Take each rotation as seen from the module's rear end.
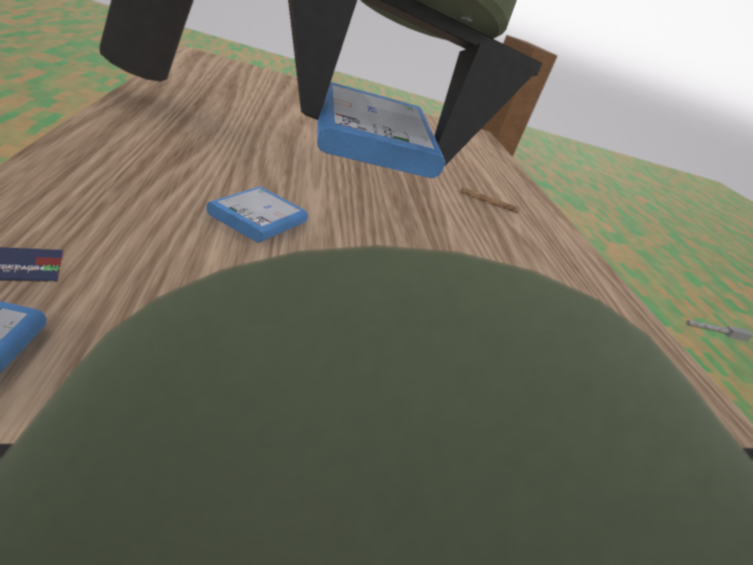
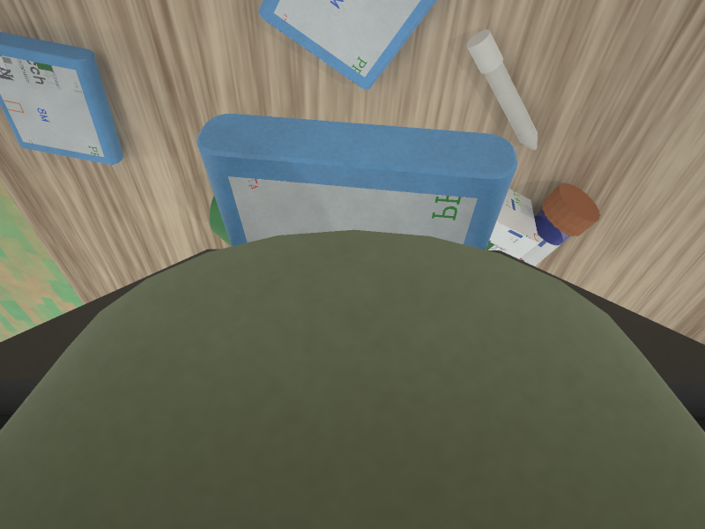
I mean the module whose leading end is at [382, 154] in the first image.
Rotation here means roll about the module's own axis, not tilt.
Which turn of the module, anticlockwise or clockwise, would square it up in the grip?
anticlockwise
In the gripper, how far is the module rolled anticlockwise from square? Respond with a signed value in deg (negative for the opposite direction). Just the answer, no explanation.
-6.7
